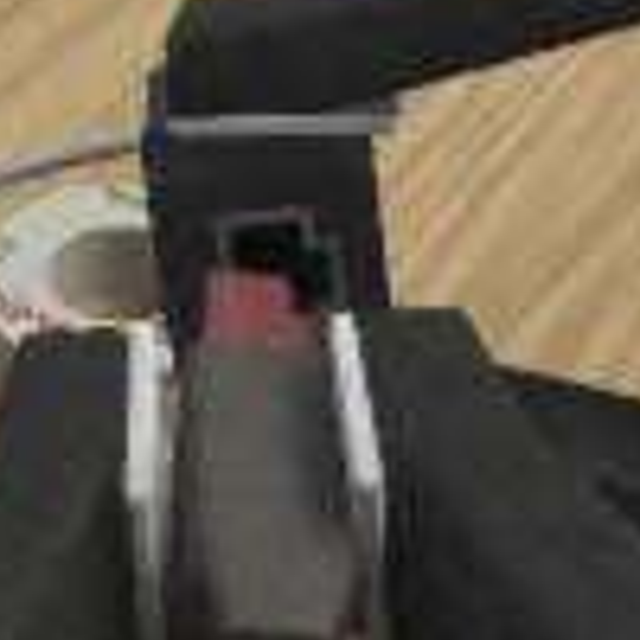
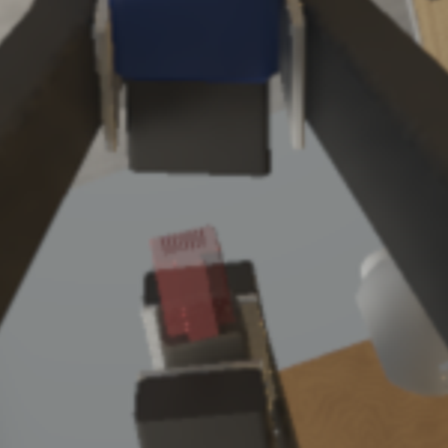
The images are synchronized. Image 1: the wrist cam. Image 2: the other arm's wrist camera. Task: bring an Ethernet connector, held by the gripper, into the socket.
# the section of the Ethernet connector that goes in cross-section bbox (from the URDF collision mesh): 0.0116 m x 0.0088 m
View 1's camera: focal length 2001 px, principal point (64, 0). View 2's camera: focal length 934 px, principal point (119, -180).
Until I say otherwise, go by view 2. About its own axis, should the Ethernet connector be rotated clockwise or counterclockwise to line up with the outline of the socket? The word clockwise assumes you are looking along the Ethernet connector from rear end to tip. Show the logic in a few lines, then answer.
Across its tip, its midline runs from (151, 250) to (217, 235)
Matched to the socket, that would run from (151, 245) to (217, 241)
So it's rolled about 14° clockwise
=> counterclockwise
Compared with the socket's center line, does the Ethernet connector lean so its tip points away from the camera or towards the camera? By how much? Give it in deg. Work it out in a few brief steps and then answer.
Tip at (184, 243)
20 mm back along its center line: (203, 339)
If it were straight, that would be at (188, 339)
The difference has a component of 0.8 px towards the camera
At about 4.47 px/mm, that's 0.8 / 4.47 = 0.2 mm
Its rear end leans asin(0.2 / 20) = 1° that way, so its tip points away from the camera
=> away, 1 degree
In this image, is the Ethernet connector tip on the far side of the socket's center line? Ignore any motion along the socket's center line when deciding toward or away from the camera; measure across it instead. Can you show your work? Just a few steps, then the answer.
View 2: tip at (184, 243), socket at (202, 134)
View 1: tip at (241, 332), socket at (271, 281)
Let g be the gap along the axis, d the offset away from view 2's camera, and s the offset to the right in view 2
s ≈ -3.8 mm
In view 2 it looks 17.6 mm out along the axis: 0.84 g - 0.55 d - 0.01 s = 17.6
In view 1 it looks -3.1 mm across the axis (right is positive): -1.0 d - 0.07 s = -3.1
Solving: g = 23.1 mm, d = 3.4 mm
=> yes
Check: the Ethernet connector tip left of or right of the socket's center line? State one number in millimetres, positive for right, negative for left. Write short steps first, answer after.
Tip at (184, 243), socket at (202, 134)
Gap along the axis ≈ 23.2 mm
Pushed straight in, it lands at (178, 123)
Its miss has a component of 23.0 px left
Scale that way ≈ 6.13 px/mm
Offset = 23.0 / 6.13 = 3.8 mm
=> -3.8
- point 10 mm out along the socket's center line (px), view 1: (275, 318)
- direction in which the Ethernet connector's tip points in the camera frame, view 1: [0.05, -0.32, 0.94]
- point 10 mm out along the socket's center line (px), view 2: (204, 188)
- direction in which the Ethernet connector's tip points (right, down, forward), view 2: [-0.19, -0.96, -0.23]
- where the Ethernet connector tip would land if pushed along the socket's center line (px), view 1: (236, 246)
